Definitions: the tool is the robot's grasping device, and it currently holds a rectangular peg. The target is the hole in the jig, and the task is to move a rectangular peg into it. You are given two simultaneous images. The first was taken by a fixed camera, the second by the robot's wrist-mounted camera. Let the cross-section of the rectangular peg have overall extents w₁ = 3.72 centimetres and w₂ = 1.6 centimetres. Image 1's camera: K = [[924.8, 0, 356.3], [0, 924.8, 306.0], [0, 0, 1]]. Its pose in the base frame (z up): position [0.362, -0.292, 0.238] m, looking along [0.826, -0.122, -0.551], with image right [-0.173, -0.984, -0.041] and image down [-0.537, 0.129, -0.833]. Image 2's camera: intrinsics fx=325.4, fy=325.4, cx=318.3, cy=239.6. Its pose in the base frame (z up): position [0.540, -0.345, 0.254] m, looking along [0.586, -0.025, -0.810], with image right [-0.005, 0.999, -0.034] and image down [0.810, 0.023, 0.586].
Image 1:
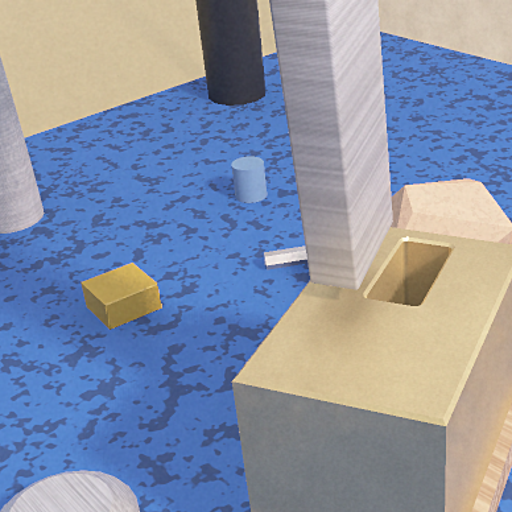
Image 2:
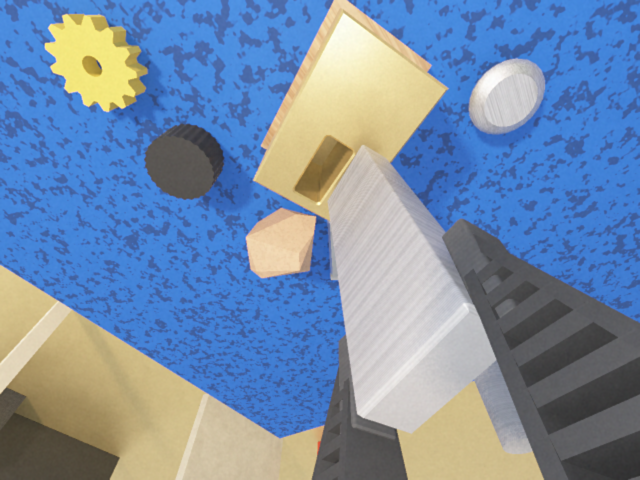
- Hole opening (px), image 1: (410, 269)
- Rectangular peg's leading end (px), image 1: (353, 253)
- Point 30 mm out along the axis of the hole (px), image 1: (409, 187)
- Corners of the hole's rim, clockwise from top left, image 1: (403, 237), (453, 245), (419, 305), (364, 296)
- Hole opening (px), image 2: (322, 172)
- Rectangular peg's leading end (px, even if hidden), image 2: (355, 180)
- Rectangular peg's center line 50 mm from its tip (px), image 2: (371, 218)
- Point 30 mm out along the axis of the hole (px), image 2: (321, 197)
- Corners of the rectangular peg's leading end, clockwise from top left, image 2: (362, 146), (384, 158), (349, 211), (329, 200)
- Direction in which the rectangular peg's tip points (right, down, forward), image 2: [-0.03, -0.48, 0.88]
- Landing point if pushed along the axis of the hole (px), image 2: (355, 173)
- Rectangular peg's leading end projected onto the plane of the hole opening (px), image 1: (354, 275)

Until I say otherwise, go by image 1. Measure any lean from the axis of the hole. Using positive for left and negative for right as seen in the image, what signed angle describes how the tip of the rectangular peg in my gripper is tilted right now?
-2°

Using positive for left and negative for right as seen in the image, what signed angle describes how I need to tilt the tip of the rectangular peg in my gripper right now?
2°

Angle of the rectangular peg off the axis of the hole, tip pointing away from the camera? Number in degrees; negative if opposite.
8

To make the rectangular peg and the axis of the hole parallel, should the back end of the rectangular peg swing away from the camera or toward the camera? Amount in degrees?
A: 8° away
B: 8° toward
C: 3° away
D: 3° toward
A

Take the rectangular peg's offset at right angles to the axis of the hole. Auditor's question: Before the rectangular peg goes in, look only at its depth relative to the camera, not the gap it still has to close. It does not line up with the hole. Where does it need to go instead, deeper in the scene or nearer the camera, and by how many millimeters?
Deeper in the scene, 2.8 mm

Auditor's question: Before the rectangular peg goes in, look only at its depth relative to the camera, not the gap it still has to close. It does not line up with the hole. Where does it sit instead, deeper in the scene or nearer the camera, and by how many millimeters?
Nearer the camera, 2.8 mm

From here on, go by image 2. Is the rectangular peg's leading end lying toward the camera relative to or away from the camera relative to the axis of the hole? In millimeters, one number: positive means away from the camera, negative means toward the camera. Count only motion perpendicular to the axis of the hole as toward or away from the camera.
2.0
